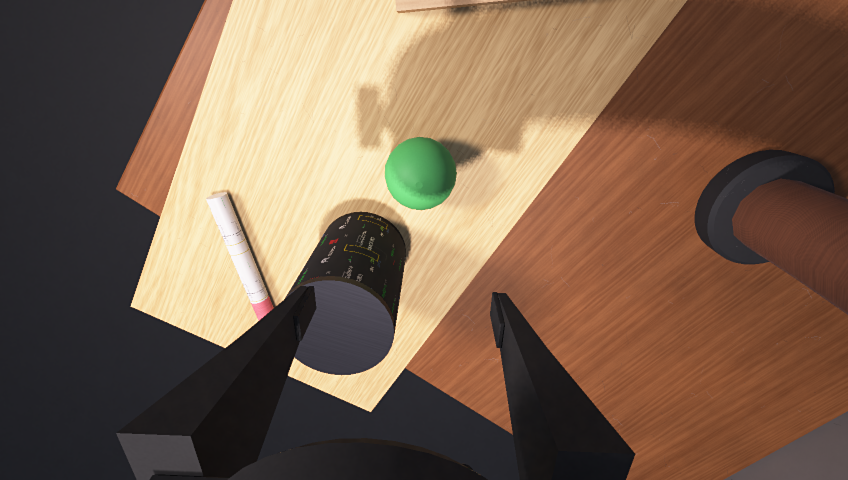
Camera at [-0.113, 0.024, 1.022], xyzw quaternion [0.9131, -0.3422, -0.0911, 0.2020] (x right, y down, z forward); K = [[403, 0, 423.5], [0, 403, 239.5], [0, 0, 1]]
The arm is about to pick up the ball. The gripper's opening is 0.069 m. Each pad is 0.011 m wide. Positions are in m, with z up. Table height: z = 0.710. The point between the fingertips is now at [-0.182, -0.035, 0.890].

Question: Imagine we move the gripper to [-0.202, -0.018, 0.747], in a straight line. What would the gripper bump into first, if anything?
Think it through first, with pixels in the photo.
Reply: Path of the gripper's tip: [402, 299] to [381, 186]
Height above the table: 0.180 m to 0.037 m
After 0.132 m, a finger hits the ball at [433, 187].
Answer: The ball
